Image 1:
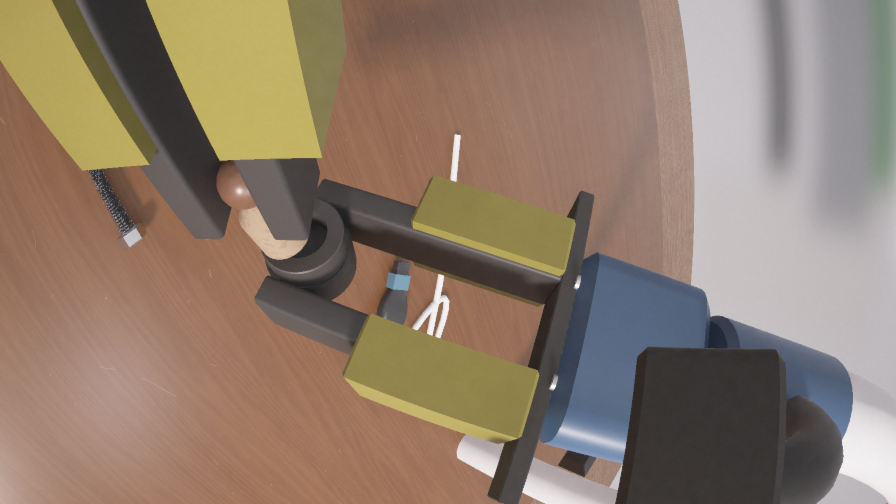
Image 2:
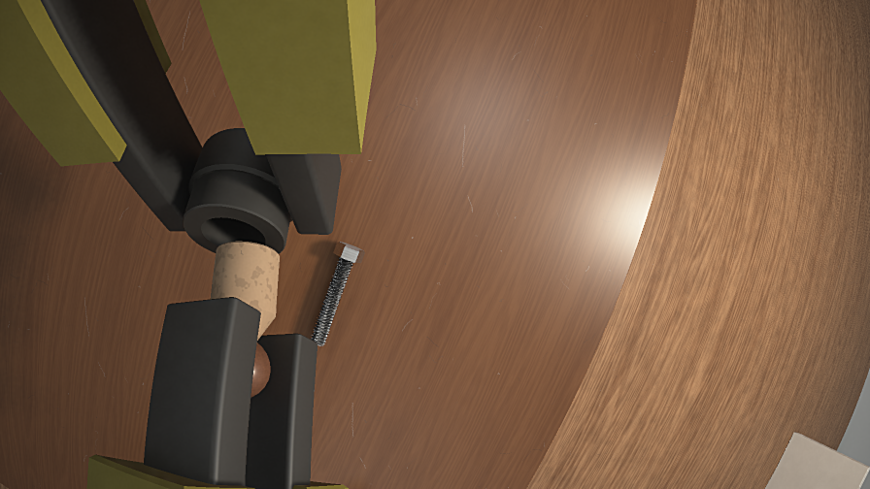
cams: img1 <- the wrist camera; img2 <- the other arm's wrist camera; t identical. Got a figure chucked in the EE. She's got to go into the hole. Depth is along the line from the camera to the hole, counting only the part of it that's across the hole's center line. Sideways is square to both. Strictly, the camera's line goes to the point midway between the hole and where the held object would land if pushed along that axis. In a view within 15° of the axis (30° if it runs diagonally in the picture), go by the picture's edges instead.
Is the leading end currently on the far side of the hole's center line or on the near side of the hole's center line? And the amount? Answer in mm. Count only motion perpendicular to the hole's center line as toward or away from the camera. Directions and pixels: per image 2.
Far side, 0.5 mm
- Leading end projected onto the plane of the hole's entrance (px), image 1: [287, 241]
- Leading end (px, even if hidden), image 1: [285, 236]
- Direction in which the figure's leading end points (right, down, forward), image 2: [-0.05, -0.93, 0.37]
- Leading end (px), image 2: [248, 252]
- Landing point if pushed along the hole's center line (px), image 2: [250, 241]
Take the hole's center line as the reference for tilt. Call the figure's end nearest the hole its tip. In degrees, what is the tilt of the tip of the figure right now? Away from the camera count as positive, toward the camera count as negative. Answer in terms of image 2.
-5°
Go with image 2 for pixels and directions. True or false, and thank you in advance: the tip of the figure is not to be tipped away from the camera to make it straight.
False
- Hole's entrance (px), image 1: [300, 233]
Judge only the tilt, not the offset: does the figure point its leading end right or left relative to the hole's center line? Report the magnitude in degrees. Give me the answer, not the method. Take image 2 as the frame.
Left, 6°
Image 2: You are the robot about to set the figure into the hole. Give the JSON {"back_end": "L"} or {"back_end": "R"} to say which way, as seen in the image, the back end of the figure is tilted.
{"back_end": "R"}
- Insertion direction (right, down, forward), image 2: [-0.01, -0.87, 0.49]
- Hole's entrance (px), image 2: [233, 236]
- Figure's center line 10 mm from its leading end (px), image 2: [244, 290]
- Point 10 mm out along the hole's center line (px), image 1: [293, 216]
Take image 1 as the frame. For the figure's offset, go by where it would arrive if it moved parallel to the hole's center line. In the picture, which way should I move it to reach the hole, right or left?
right
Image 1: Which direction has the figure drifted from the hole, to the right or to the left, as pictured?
It has drifted to the left.
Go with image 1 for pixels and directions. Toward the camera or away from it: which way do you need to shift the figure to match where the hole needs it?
Away
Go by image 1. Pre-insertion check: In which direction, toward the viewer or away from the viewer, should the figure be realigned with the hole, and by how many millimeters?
Away from the viewer, 0.6 mm
